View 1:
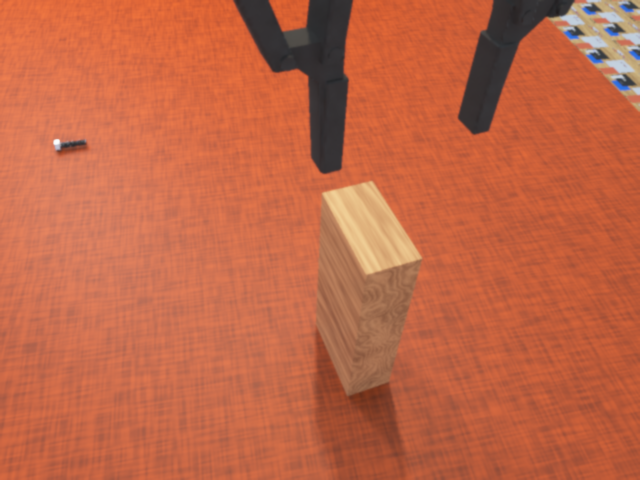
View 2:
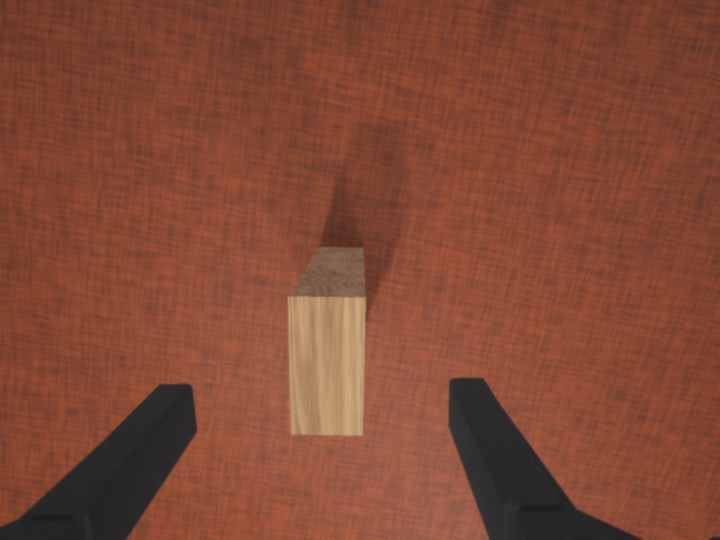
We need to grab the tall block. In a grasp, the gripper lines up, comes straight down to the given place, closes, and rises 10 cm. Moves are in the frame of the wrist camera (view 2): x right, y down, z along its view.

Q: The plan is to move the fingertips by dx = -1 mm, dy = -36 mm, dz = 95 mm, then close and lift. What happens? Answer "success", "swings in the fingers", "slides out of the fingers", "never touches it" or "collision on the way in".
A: never touches it

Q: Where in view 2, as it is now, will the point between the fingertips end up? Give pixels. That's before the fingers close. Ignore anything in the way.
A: (338, 257)

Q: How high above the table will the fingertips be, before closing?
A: 101 mm
